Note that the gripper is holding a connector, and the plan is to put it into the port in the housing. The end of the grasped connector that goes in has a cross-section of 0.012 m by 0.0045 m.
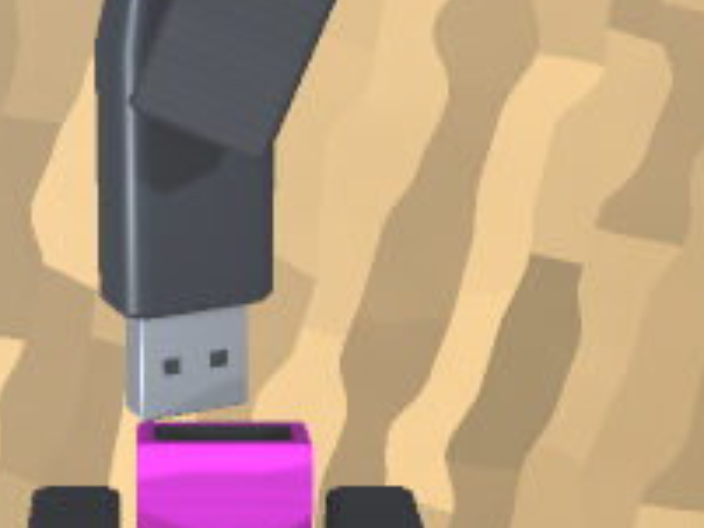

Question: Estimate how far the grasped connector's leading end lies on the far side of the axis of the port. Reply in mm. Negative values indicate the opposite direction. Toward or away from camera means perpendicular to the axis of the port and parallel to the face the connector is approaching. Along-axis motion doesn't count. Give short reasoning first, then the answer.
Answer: Tip at (186, 406), port at (223, 432)
Gap along the axis ≈ 0.8 mm
Pushed straight in, it lands at (186, 413)
Its miss has a component of 18.7 px away from the camera
Scale that way ≈ 2.45 px/mm
Offset = 18.7 / 2.45 = 7.6 mm
=> +7.6
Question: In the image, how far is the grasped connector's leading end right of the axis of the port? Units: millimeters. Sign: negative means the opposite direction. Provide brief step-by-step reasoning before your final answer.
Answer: Tip at (186, 406), port at (223, 432)
Gap along the axis ≈ 0.8 mm
Pushed straight in, it lands at (186, 413)
Its miss has a component of 36.9 px left
Scale that way ≈ 9.73 px/mm
Offset = 36.9 / 9.73 = 3.8 mm
=> -3.8
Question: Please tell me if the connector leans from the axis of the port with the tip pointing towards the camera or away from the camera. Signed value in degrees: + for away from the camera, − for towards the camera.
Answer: +9
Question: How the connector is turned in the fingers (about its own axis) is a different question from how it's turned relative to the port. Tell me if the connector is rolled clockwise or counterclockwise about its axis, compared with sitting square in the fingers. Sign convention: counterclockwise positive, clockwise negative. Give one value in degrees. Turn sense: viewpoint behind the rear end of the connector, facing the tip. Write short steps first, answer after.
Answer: Across its tip, its midline runs from (133, 415) to (237, 397)
Square in the fingers, that would run from (129, 406) to (243, 405)
So it's rolled about 24° counterclockwise
=> +24
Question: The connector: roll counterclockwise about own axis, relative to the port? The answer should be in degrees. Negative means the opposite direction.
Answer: +24
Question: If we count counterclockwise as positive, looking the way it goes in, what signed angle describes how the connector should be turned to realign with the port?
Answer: -24°
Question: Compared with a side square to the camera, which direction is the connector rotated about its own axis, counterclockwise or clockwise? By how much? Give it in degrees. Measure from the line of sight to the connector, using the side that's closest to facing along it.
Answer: 25° counterclockwise
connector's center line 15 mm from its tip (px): (186, 270)
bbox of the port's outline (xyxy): [160, 426, 287, 439]
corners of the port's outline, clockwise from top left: (160, 426), (283, 426), (287, 439), (160, 439)
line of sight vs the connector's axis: 67°
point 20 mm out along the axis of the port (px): (225, 235)
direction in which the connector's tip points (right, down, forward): [0.00, 0.95, 0.32]
